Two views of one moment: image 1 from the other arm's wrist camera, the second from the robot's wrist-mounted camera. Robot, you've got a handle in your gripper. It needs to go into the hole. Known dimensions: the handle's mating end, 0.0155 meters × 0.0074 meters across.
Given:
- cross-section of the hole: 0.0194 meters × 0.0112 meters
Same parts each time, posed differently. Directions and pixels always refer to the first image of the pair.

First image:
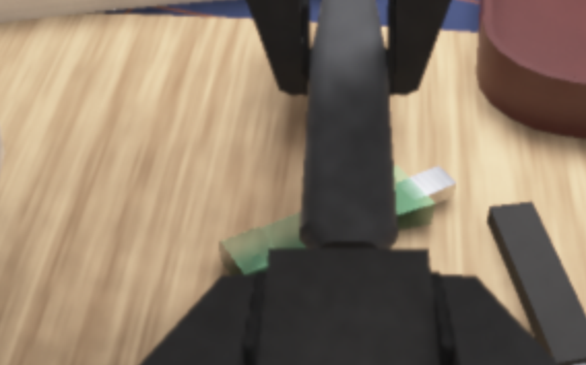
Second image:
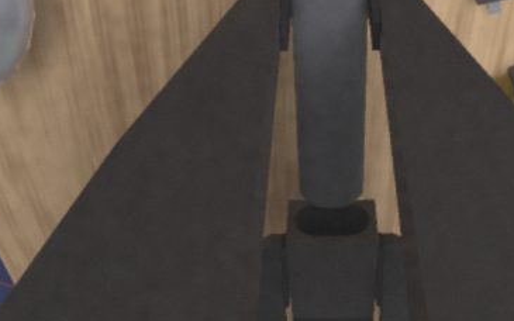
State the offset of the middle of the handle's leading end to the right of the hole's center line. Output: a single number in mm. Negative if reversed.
0
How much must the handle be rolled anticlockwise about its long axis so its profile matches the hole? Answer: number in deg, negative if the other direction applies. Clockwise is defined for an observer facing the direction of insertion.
0
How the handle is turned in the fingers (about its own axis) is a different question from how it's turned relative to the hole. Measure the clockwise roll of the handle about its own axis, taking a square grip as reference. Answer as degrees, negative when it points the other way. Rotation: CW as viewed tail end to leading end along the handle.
0
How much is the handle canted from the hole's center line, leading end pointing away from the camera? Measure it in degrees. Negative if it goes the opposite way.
0

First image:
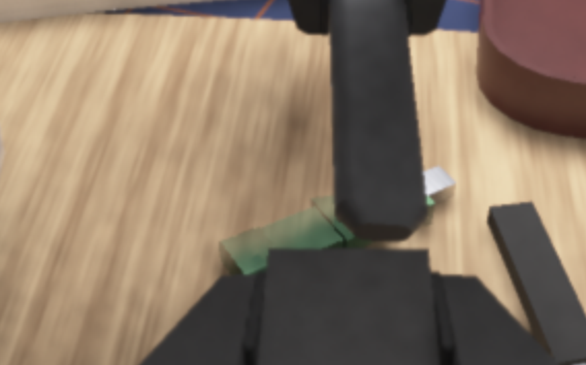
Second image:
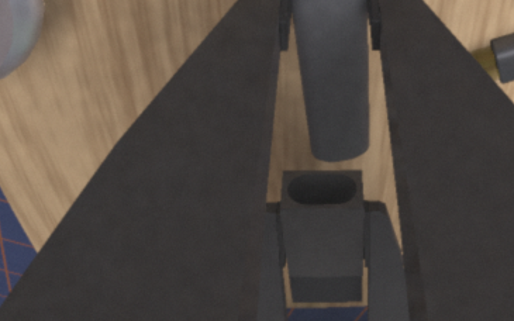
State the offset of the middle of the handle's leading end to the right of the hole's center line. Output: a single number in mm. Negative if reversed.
+5
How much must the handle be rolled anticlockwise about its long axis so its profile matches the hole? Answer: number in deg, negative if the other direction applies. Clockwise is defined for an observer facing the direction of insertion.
-9
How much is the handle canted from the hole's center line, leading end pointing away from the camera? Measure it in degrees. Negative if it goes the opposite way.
+11

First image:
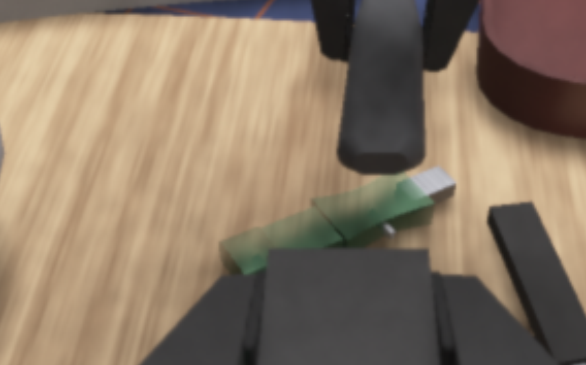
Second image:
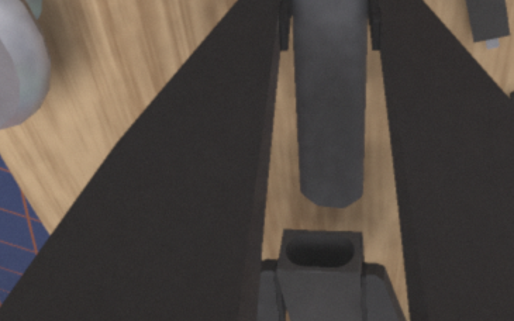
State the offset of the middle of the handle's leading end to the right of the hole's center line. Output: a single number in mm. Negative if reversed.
+5
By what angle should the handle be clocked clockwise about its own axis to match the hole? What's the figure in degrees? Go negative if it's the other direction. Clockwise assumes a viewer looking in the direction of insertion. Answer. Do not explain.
-3
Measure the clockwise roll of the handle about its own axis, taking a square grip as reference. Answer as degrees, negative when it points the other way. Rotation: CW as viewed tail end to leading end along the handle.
+9
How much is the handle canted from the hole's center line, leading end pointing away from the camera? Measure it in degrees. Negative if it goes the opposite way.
-7
